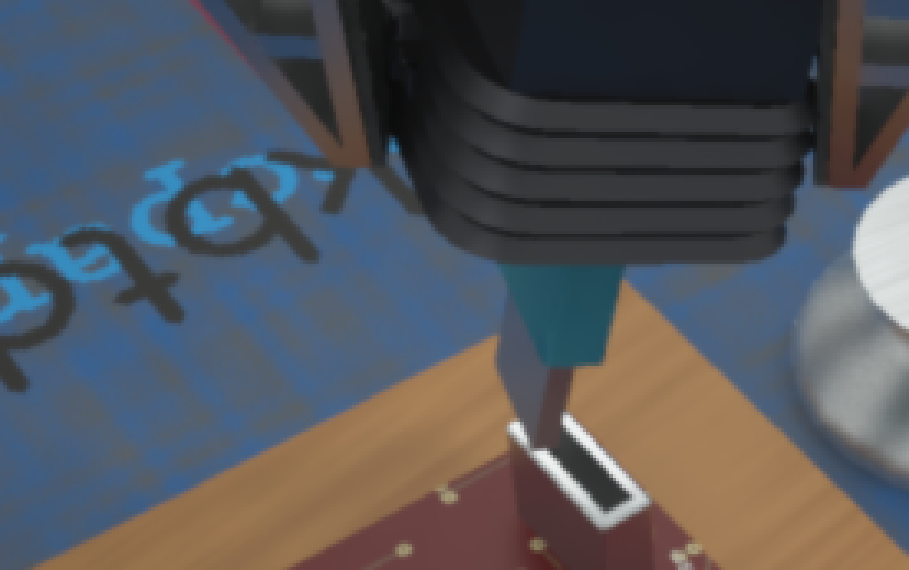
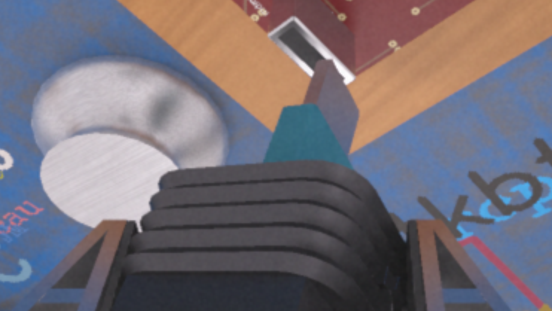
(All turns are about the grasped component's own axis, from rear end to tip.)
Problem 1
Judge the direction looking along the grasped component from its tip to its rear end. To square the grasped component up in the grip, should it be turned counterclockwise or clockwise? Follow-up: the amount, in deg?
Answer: Counterclockwise, 22°
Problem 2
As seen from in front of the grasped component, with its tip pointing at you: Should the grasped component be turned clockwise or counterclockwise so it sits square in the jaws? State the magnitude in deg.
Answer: Counterclockwise, 22°
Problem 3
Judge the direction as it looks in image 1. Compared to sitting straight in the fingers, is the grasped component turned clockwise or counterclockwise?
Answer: Counterclockwise
